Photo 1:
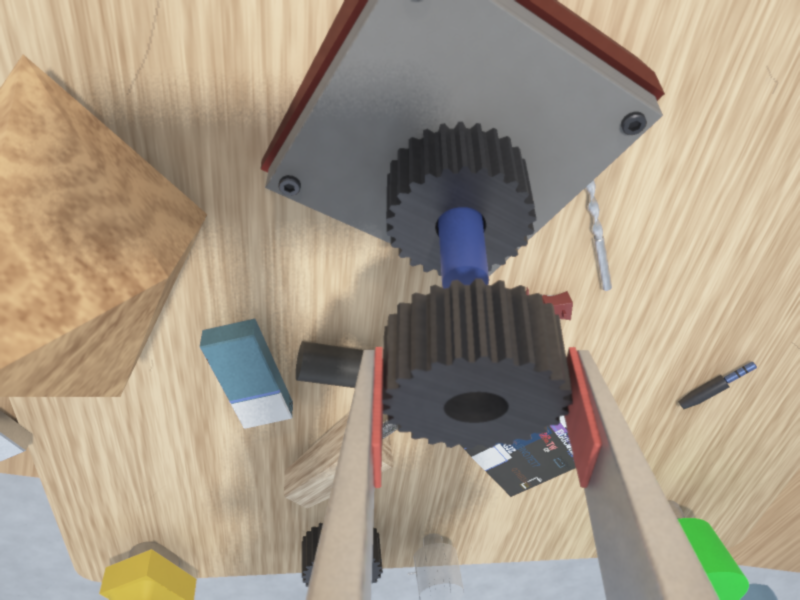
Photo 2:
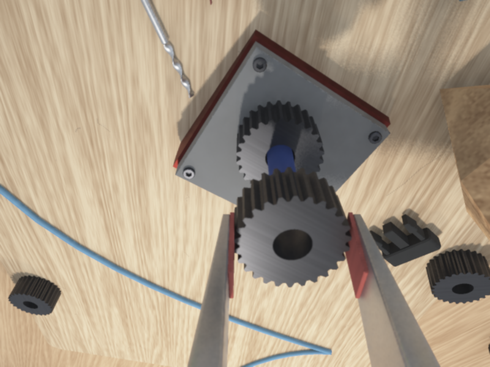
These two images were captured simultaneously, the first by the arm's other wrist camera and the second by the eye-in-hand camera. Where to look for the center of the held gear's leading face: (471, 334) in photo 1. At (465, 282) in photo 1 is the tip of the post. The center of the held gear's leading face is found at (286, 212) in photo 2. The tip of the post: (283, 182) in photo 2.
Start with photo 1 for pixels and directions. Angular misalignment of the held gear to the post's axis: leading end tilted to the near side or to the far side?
Near side

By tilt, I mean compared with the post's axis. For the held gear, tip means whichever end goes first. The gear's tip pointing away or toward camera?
toward

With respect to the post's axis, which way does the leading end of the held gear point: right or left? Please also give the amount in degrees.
Right, 1 degree

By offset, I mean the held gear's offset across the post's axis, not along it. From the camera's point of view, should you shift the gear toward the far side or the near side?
The far side

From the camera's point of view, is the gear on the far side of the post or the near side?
The near side
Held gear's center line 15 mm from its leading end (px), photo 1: (475, 391)
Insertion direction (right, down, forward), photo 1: [0.00, -0.76, 0.65]
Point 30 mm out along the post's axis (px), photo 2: (290, 230)
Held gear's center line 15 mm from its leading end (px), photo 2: (291, 237)
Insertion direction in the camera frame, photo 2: [0.00, -0.56, 0.83]
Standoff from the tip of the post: 17.8 mm
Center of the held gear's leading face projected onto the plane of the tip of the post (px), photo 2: (283, 186)
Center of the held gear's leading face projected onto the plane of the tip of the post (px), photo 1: (466, 277)

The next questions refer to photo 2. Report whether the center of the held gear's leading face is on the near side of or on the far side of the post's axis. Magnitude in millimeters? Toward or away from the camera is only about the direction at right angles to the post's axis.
Far side, 1.9 mm

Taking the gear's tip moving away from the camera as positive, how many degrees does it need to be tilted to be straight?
-3°

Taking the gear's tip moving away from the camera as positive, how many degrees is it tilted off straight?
3°
